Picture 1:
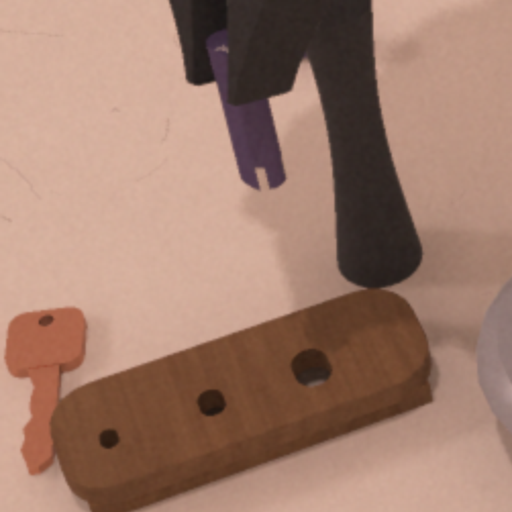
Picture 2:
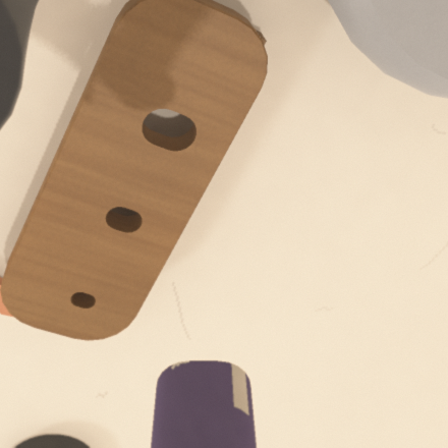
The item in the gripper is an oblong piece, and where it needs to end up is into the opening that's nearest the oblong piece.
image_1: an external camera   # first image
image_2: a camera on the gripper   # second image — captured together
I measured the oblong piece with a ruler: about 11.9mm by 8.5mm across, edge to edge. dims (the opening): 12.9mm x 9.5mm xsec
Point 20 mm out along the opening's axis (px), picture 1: (298, 314)

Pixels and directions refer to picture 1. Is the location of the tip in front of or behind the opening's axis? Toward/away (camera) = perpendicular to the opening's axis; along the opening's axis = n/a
In front

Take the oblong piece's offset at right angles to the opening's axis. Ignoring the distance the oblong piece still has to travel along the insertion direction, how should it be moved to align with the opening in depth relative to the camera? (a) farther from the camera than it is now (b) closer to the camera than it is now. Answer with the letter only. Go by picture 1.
a

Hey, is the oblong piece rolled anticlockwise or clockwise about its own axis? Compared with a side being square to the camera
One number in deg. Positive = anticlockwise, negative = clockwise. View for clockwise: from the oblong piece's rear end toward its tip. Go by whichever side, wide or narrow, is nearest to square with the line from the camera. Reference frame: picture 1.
33
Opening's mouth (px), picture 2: (169, 130)
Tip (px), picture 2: (203, 387)
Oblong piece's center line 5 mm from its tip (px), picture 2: (203, 422)
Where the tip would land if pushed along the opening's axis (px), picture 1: (309, 371)
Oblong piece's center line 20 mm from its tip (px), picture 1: (246, 106)

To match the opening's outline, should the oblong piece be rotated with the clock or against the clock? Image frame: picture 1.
with

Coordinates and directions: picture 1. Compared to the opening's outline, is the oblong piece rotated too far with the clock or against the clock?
against
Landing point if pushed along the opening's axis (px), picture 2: (172, 134)
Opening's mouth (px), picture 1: (311, 367)
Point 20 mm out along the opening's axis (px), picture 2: (174, 175)
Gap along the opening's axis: 69.1 mm

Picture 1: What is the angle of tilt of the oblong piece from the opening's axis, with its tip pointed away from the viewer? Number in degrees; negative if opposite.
-7
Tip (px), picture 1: (263, 176)

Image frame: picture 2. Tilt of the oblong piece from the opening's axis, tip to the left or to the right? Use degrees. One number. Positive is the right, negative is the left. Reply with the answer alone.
6
